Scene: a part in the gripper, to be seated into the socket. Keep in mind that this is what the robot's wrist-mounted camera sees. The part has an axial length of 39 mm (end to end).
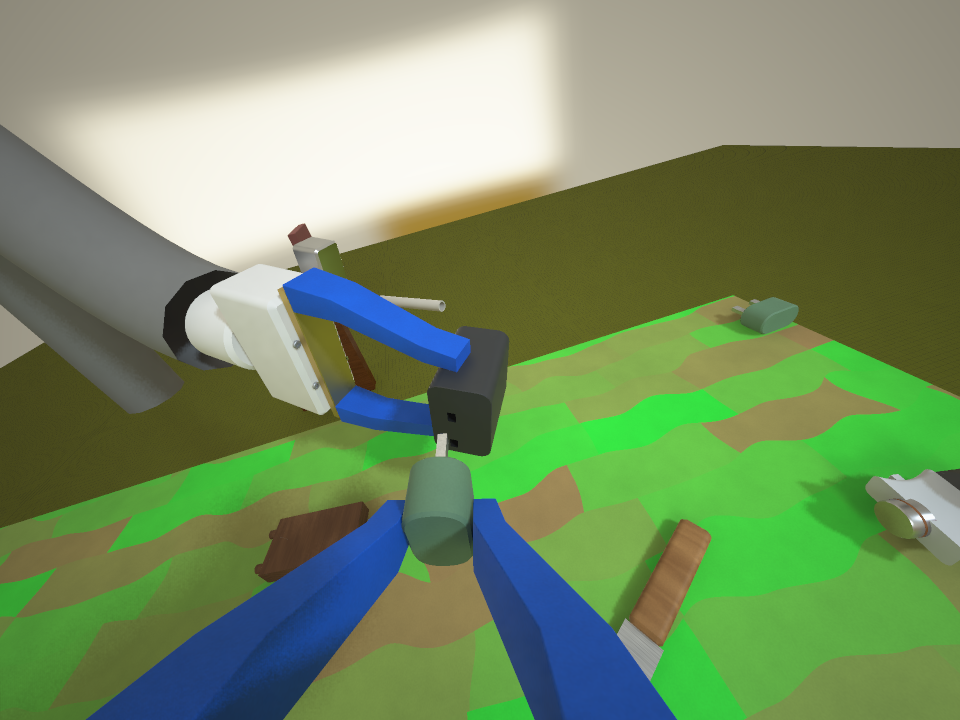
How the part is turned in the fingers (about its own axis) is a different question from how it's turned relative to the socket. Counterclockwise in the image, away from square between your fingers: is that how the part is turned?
Yes
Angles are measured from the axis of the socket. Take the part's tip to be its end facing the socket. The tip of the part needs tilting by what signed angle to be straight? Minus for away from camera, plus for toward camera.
+6°
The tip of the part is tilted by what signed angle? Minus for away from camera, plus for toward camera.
-6°
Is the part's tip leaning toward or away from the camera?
It's leaning away from the camera.
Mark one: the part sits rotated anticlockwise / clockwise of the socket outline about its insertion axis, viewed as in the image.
anticlockwise
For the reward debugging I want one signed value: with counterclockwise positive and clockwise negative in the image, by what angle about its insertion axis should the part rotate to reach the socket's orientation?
-4°
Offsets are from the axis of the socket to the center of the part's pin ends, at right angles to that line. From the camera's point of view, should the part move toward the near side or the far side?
Toward the far side.
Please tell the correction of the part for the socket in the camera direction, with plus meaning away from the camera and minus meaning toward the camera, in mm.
+12.3 mm
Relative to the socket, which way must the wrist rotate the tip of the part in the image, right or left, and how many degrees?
Right, 13 degrees
